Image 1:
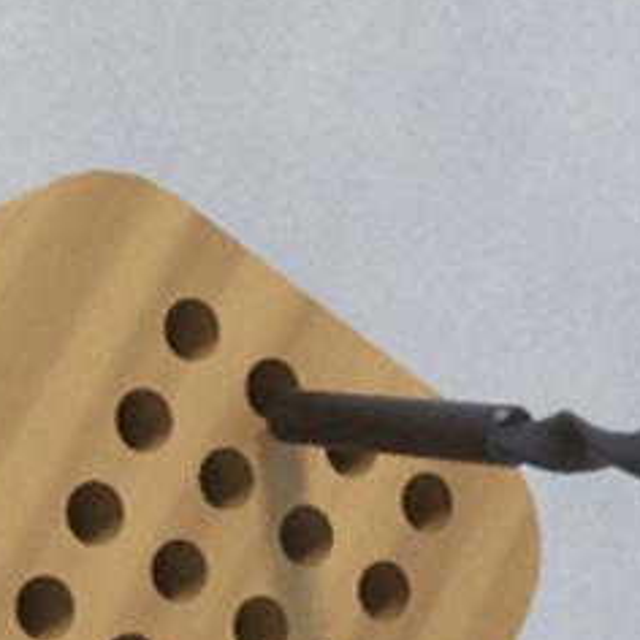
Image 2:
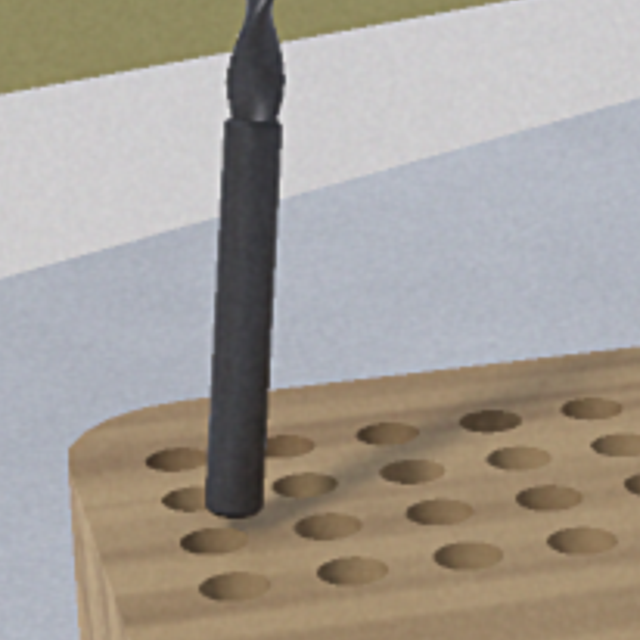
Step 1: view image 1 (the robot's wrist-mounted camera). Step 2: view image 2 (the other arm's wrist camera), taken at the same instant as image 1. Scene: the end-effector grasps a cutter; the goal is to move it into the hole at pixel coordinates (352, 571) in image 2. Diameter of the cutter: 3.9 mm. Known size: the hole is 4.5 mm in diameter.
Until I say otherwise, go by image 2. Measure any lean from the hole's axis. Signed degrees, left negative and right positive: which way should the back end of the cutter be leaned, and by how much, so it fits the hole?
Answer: -6°
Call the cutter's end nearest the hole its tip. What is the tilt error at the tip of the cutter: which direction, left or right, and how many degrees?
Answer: Left, 6°
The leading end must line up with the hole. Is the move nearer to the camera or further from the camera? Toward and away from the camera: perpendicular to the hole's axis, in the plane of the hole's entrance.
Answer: nearer
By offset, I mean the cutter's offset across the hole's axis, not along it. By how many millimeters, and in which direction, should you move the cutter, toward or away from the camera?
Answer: 7.6 mm toward the camera
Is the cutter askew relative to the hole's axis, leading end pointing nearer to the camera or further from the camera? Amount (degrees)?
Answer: 6° nearer
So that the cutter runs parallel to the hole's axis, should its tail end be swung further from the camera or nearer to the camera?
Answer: nearer
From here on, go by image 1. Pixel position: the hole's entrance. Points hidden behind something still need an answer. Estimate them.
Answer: (144, 420)
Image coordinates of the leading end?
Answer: (286, 415)
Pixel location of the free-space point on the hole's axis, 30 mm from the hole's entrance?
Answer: (390, 368)
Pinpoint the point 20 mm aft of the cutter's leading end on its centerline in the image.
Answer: (457, 431)
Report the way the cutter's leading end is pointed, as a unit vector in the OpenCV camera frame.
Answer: [-0.45, -0.10, 0.89]
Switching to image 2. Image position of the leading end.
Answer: (233, 512)
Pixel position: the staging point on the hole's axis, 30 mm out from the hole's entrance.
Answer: (330, 109)
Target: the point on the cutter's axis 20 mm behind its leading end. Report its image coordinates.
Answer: (249, 209)
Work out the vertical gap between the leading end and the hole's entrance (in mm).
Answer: 1.3
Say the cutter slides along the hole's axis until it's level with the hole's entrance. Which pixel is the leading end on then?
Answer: (234, 530)
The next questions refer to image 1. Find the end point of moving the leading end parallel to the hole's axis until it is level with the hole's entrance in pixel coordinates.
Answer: (276, 417)
